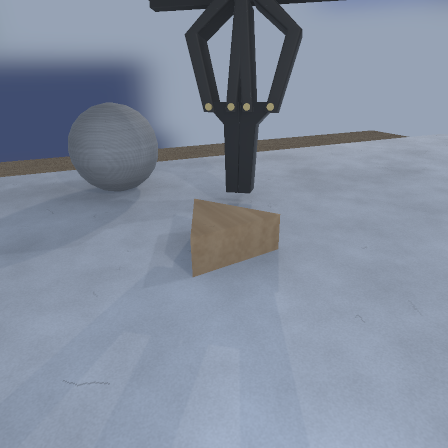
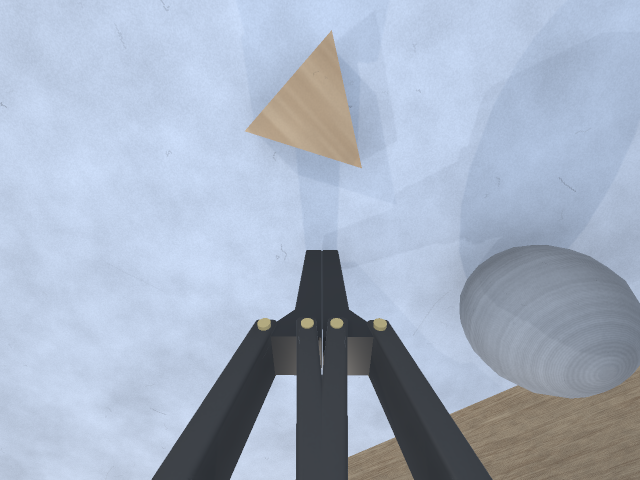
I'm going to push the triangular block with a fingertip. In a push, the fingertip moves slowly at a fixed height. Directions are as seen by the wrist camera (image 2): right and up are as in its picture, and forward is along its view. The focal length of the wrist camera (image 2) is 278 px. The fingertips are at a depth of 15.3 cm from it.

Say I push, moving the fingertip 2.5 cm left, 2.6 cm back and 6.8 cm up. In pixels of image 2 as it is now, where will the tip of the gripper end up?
(267, 122)

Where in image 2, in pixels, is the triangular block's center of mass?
(313, 115)

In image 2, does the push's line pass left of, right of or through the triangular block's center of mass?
Left of it

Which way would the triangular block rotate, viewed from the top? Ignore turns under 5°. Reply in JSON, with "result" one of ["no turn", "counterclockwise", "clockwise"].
{"result": "clockwise"}

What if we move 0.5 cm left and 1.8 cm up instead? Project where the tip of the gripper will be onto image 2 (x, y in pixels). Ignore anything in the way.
(312, 232)
